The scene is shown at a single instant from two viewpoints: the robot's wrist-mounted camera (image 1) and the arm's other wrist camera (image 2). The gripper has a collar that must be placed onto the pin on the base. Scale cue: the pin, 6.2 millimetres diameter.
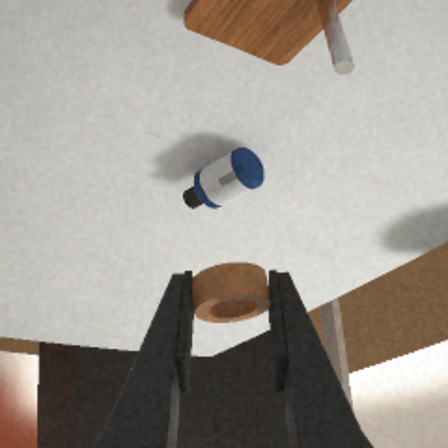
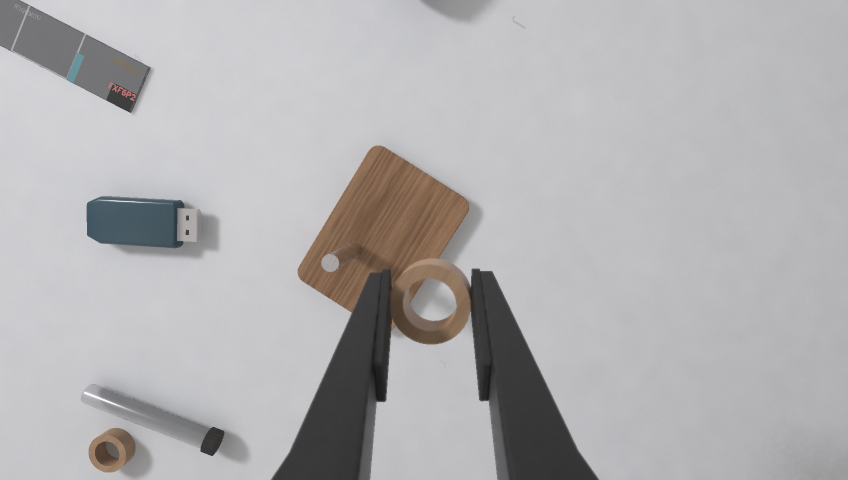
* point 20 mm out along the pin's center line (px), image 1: (358, 119)
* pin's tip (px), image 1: (344, 67)
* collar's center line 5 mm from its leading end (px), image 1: (231, 298)
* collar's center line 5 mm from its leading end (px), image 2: (430, 301)
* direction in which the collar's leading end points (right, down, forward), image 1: [-0.13, -0.87, 0.47]
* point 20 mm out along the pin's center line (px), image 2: (314, 271)
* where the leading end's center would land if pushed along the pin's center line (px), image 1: (212, 74)
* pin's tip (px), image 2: (330, 263)
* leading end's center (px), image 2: (433, 296)
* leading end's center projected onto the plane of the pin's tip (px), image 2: (444, 260)
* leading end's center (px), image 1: (228, 278)
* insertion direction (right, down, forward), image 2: [0.07, -0.09, 0.99]
